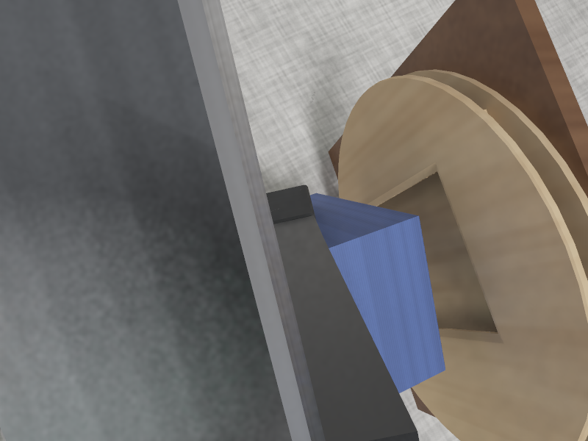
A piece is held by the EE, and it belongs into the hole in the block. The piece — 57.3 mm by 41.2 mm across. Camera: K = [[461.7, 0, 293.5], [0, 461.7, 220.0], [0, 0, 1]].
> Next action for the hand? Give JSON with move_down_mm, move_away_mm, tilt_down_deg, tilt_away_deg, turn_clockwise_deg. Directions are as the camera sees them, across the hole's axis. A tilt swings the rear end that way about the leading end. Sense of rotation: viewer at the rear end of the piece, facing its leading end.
{"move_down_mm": 2.6, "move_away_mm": 0.9, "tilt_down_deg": -2, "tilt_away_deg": 3, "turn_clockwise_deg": -21}
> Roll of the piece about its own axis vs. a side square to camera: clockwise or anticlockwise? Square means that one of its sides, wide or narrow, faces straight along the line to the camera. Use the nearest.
Clockwise
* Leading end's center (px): [371, 267]
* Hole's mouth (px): [411, 263]
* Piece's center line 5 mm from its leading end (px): [357, 273]
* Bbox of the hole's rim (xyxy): [356, 172, 495, 335]
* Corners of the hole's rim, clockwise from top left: [356, 216], [434, 172], [495, 335], [395, 326]
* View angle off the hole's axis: 63.7°
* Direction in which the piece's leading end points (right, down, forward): [0.90, -0.30, 0.31]
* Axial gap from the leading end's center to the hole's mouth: 12.9 mm
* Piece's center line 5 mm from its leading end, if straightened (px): [357, 272]
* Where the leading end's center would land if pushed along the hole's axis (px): [409, 254]
